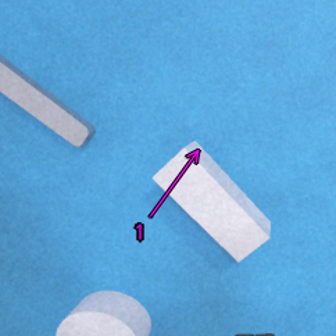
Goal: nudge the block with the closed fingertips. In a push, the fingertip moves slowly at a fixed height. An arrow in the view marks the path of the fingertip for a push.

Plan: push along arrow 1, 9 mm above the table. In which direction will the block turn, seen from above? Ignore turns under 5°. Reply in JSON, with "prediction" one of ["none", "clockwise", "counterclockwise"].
{"prediction": "clockwise"}
